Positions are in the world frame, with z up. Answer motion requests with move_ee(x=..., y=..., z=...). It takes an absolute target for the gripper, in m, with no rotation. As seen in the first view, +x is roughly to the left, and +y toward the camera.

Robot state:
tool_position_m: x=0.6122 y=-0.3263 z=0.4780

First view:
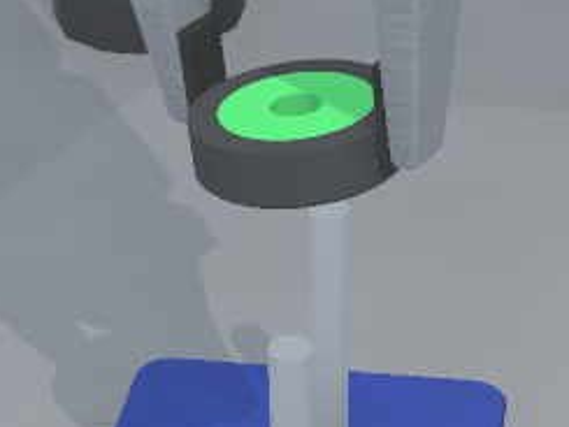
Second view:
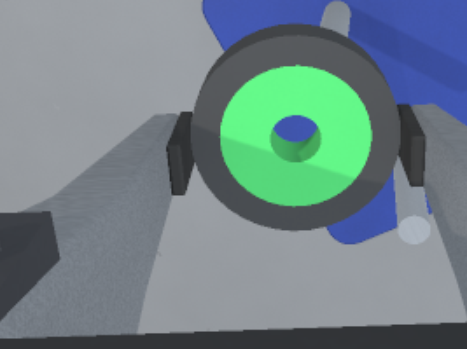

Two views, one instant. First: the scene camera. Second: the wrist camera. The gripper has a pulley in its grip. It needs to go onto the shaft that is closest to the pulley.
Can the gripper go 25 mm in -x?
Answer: move_ee(x=0.5872, y=-0.3263, z=0.4780)
